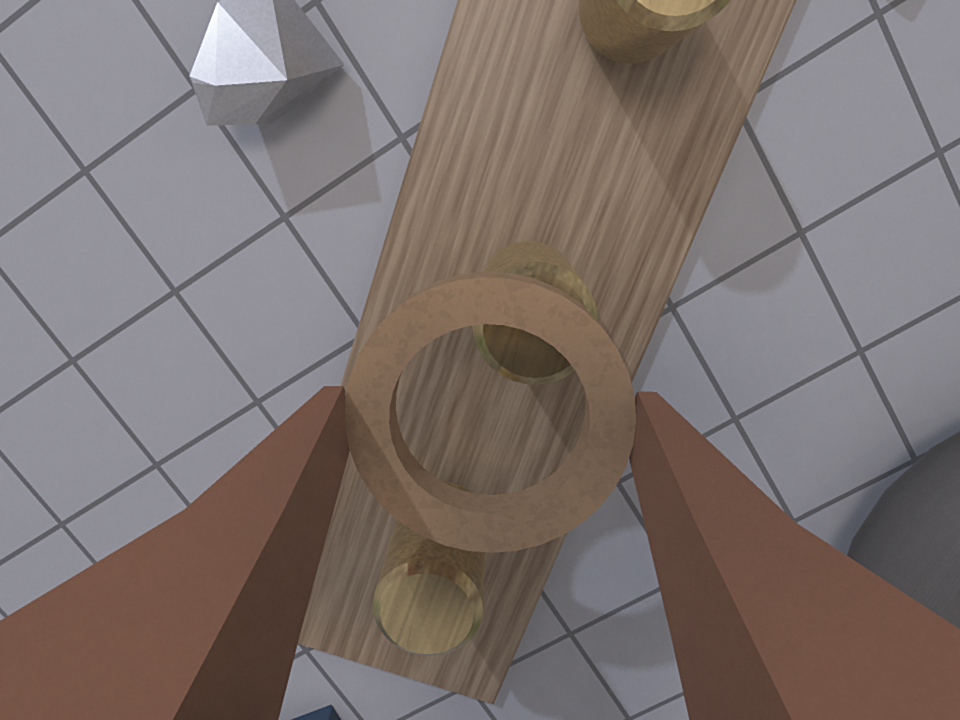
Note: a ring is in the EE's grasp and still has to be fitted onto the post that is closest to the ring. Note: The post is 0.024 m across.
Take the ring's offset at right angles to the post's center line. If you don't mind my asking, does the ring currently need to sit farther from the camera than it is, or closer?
closer
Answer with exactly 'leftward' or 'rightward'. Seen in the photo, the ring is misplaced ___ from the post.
leftward
